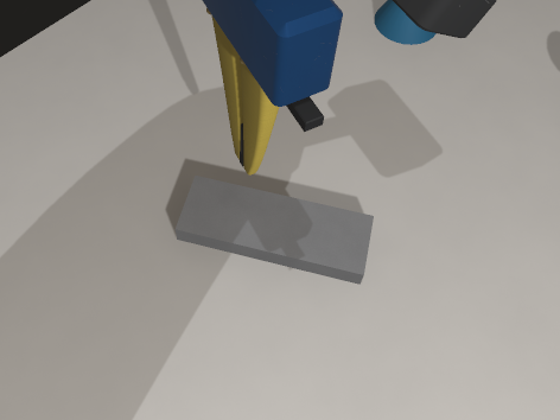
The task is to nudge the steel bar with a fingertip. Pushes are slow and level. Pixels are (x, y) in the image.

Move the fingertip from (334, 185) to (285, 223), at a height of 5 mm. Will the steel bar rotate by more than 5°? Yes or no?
Yes
